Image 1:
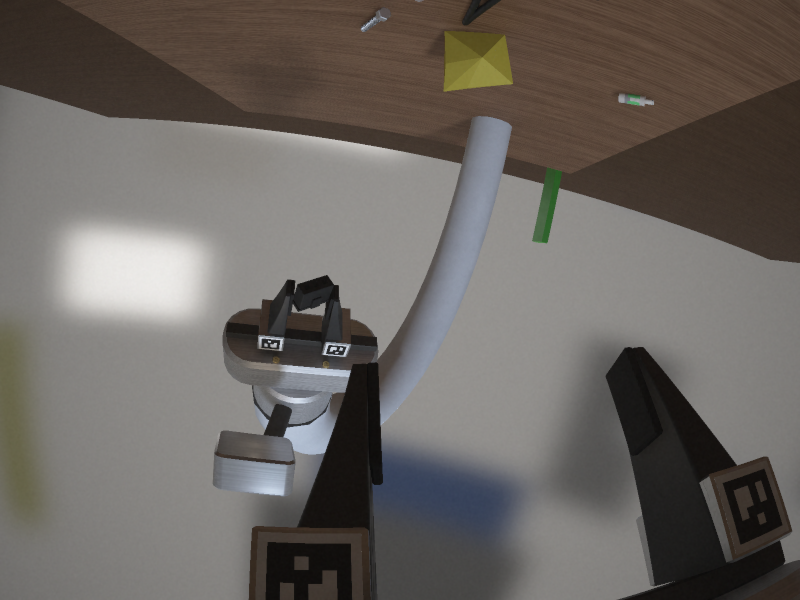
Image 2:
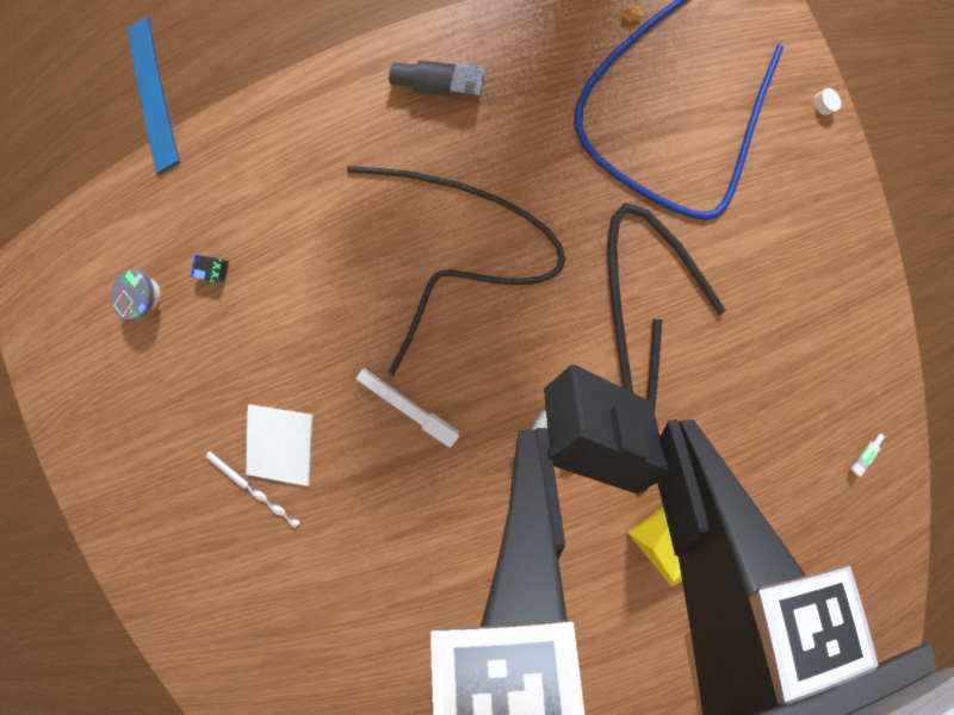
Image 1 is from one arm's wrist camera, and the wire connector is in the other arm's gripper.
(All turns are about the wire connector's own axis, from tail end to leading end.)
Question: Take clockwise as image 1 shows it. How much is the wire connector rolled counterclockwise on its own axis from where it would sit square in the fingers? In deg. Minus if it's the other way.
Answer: +31.9
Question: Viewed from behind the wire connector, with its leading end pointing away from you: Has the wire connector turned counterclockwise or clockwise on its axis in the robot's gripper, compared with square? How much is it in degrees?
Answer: 31.9° clockwise
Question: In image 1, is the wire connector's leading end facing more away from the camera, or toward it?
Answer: Toward
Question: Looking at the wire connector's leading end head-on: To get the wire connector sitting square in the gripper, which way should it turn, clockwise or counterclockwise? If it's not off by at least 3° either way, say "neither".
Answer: Clockwise
